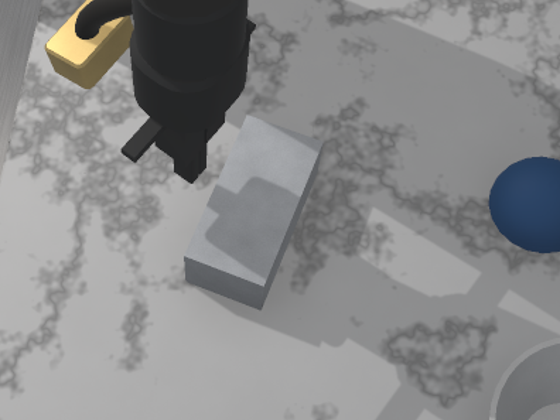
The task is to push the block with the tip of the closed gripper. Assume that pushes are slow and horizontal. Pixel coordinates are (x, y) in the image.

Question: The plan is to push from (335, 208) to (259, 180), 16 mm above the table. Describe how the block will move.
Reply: It slides, and turns counterclockwise by about 35° (seen from above).
